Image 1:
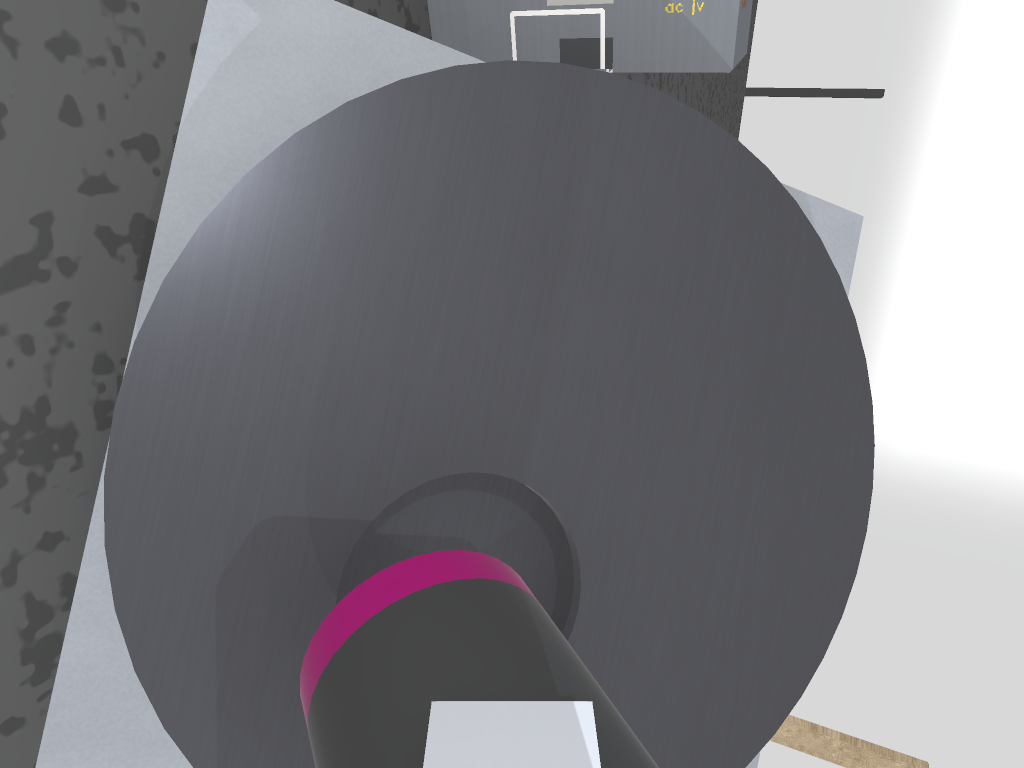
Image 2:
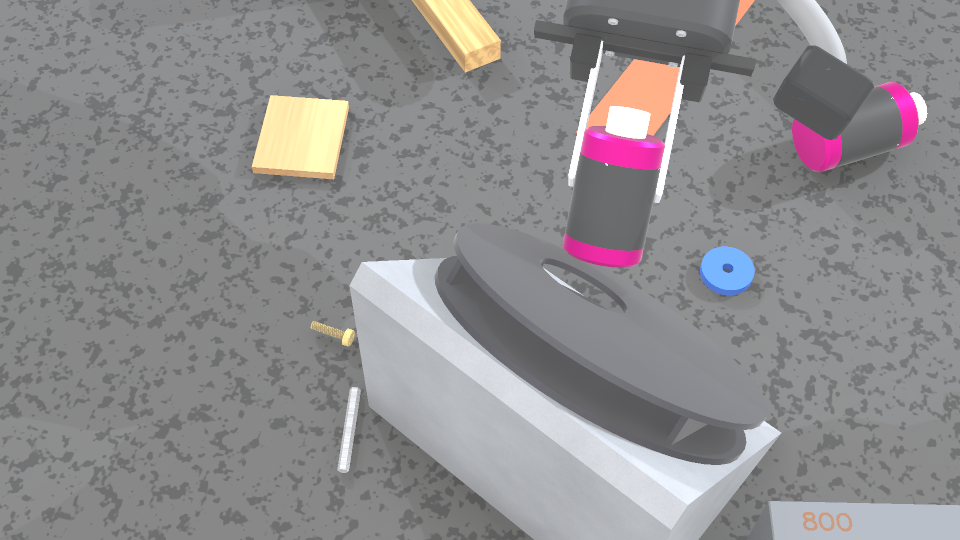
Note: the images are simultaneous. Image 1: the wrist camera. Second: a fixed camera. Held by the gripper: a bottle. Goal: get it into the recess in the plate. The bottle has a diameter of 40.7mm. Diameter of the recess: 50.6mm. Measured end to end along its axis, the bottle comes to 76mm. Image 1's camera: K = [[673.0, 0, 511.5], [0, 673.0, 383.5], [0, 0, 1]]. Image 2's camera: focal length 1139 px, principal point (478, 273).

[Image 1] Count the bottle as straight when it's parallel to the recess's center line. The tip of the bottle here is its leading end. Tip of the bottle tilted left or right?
Left
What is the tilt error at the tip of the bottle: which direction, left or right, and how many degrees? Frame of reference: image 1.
Left, 5°
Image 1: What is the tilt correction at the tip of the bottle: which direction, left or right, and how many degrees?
Right, 5°
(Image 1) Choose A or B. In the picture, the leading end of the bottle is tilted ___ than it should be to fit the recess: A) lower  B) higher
B
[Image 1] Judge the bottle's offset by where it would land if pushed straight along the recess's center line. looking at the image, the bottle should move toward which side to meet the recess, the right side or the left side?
the right side
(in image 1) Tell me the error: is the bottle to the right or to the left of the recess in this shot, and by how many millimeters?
To the left, 12.7 millimeters
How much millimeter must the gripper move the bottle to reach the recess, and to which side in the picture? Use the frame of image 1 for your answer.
12.7 mm to the right
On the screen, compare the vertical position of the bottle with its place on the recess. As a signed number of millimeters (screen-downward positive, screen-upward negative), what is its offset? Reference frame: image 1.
+1.2 mm
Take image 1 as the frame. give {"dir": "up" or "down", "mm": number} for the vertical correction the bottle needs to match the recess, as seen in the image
{"dir": "up", "mm": 1.2}
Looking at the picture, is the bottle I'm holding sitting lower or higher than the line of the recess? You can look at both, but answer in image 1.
lower
